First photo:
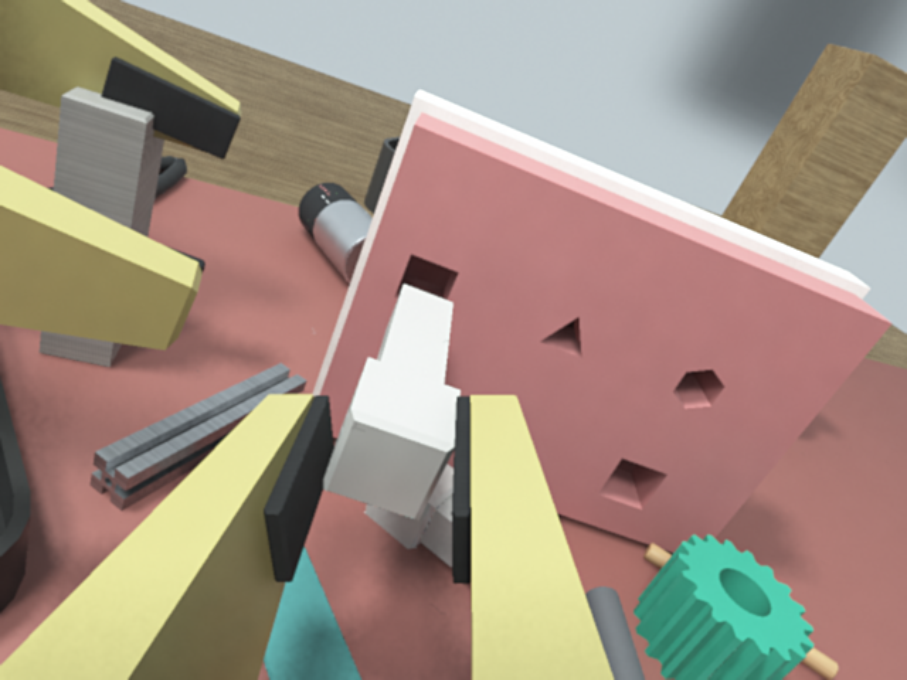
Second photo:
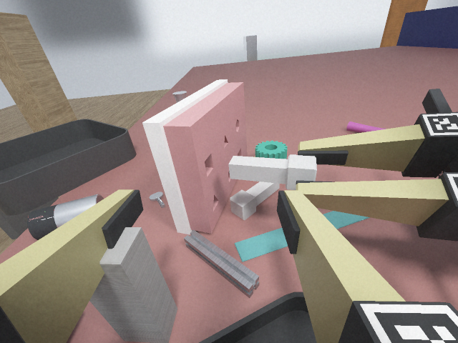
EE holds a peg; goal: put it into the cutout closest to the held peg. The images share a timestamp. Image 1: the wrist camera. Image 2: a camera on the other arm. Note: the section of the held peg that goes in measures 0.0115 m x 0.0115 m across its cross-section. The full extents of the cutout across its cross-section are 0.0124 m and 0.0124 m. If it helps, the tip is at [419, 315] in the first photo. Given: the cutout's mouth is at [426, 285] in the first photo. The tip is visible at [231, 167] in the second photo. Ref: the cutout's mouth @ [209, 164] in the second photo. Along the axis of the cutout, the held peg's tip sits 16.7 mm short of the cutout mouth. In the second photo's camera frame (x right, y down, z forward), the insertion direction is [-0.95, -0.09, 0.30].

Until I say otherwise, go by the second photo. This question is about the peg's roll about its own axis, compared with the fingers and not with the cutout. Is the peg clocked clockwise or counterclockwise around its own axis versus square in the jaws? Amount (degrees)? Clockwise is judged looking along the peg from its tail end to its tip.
Clockwise, 22.1°
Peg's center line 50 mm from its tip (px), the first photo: [388, 457]
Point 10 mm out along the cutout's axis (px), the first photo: [422, 302]
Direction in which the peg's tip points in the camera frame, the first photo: [0.05, -0.47, 0.88]
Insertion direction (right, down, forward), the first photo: [0.05, -0.47, 0.88]
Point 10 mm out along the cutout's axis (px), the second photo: [222, 166]
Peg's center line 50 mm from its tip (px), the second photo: [309, 173]
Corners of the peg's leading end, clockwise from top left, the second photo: [233, 155], [234, 169], [230, 178], [228, 164]
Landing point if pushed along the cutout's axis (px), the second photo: [209, 165]
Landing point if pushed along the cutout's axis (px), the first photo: [426, 285]
